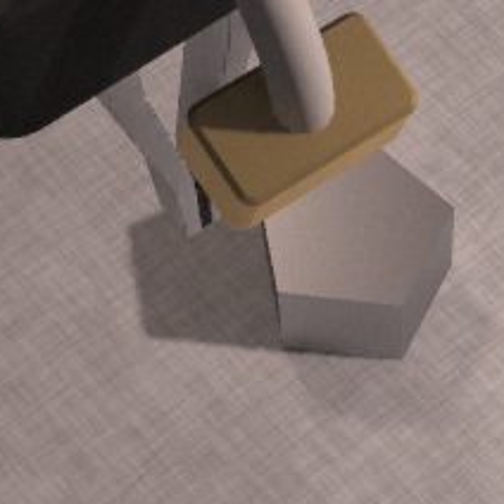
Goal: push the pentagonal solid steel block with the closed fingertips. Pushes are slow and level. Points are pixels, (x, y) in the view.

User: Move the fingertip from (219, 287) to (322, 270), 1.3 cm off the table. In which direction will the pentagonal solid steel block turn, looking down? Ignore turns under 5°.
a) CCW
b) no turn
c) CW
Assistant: b
